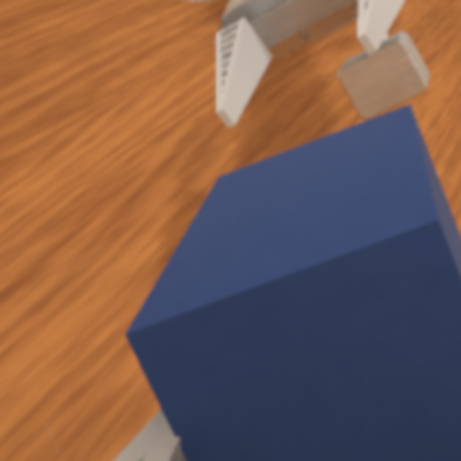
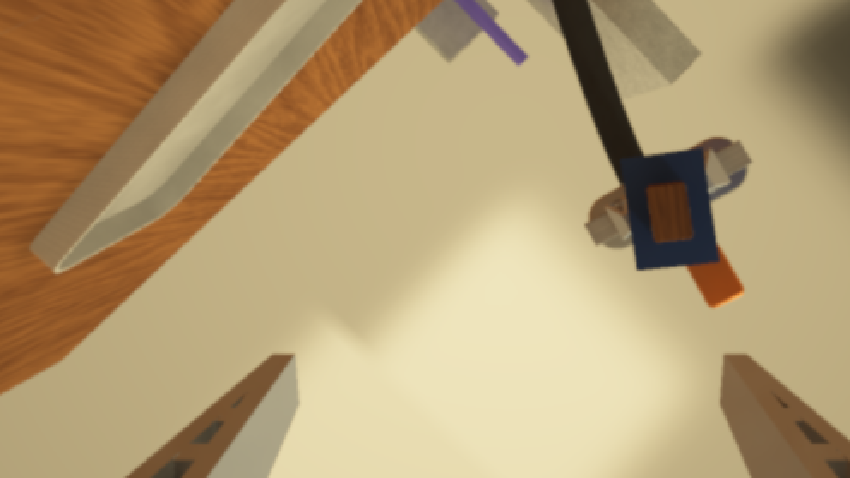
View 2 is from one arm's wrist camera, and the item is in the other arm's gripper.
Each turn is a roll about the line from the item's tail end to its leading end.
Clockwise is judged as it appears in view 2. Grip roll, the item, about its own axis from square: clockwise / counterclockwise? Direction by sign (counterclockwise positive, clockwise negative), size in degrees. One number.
-21
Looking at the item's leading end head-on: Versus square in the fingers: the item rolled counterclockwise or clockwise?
clockwise
